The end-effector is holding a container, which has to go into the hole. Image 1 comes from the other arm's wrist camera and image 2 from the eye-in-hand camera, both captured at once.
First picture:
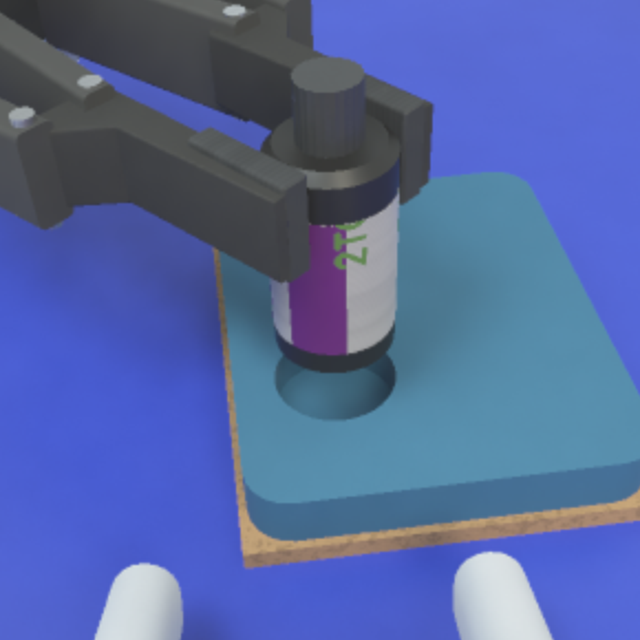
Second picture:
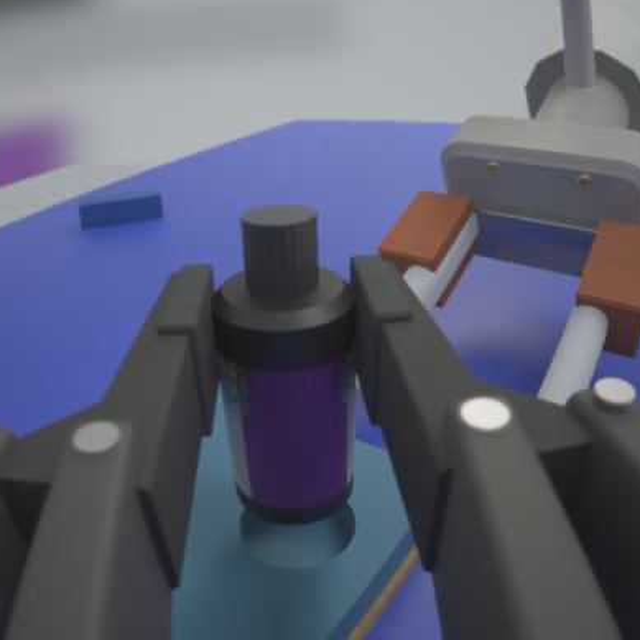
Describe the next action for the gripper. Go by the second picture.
It's lined up and straight, so slide it straight in.
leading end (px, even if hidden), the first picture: [334, 338]
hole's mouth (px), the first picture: [334, 375]
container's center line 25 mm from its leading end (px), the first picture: [332, 240]
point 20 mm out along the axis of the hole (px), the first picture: [333, 304]
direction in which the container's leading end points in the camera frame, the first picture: [0.07, 0.72, 0.69]
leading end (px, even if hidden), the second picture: [295, 489]
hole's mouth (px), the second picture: [297, 523]
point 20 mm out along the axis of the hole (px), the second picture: [292, 458]
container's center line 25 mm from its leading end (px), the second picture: [288, 393]
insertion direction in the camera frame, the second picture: [0.04, 0.94, 0.33]
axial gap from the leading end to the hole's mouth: 10.9 mm
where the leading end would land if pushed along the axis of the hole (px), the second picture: [297, 522]
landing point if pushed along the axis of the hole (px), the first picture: [335, 375]
